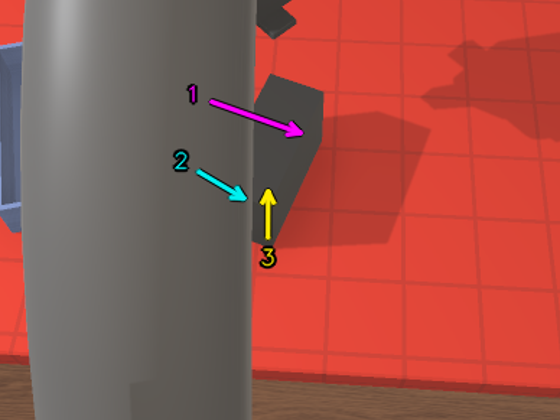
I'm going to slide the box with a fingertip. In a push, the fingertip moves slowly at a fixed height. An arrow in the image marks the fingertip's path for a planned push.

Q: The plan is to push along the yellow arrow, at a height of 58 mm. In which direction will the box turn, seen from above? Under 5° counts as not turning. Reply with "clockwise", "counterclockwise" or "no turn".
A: no turn
